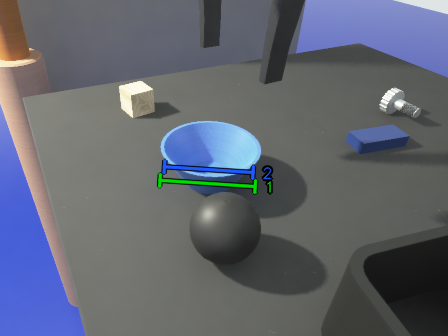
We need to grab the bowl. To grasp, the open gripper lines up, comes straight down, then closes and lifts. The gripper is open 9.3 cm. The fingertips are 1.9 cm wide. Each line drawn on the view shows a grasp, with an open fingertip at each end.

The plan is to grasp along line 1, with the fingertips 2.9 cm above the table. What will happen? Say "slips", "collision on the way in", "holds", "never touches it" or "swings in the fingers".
slips
